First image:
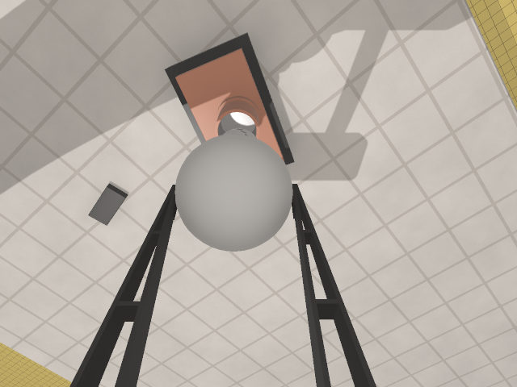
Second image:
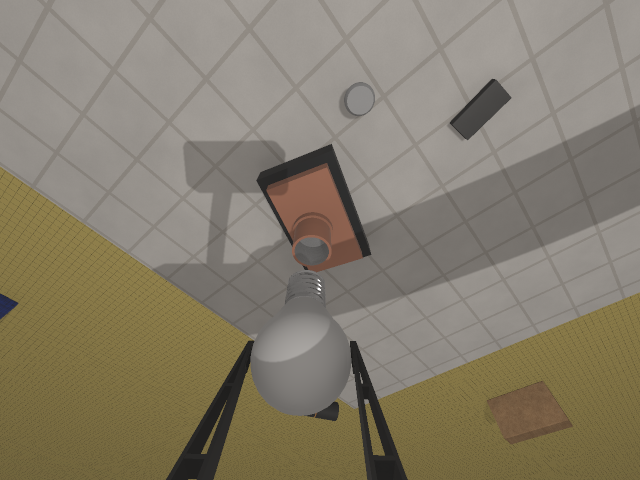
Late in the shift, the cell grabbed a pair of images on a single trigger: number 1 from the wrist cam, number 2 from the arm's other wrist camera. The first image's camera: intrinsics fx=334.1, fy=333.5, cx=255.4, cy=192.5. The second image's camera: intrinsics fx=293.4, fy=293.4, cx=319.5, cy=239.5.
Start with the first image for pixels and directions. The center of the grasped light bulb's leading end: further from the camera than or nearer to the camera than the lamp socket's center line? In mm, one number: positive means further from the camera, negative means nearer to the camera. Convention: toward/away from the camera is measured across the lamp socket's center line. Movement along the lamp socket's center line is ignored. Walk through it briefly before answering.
The first image: leading end at [238, 148], lamp socket at [237, 131]
The second image: leading end at [306, 283], lamp socket at [311, 251]
Let g be the gap along the axis, d the offset away from the first image's camera, and s the offset to the right in the first image
s ≈ 2.2 mm
In the first image it looks 9.7 mm out along the axis: 0.3 g + 0.95 d - 0.01 s = 9.7
In the second image it looks 21.7 mm out along the axis: 0.58 g - 0.81 d - 0.05 s = 21.7
Solving: g = 36.0 mm, d = -1.1 mm
Answer: -1.1
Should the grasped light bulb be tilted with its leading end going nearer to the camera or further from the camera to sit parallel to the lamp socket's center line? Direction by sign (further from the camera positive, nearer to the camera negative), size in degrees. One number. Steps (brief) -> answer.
If it were straight, the grasped light bulb would be seen about 20° from end-on
It's seen about 20° from end-on
Its back end leans 20 - 20 = 0°
Answer: 0
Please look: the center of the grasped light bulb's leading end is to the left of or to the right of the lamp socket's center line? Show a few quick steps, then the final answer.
Leading end at [238, 148], lamp socket at [237, 131]
Gap along the axis ≈ 36.2 mm
Pushed straight in, it lands at [240, 130]
Its miss has a component of 3.1 px to the right
Scale that way ≈ 1.46 px/mm
Offset = 3.1 / 1.46 = 2.1 mm
Answer: right
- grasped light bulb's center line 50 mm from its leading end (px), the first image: [235, 185]
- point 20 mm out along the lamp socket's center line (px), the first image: [236, 140]
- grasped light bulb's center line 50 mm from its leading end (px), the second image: [302, 346]
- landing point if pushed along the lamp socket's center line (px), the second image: [308, 252]
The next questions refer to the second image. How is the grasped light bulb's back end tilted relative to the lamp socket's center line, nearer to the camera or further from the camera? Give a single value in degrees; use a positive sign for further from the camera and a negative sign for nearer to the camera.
0
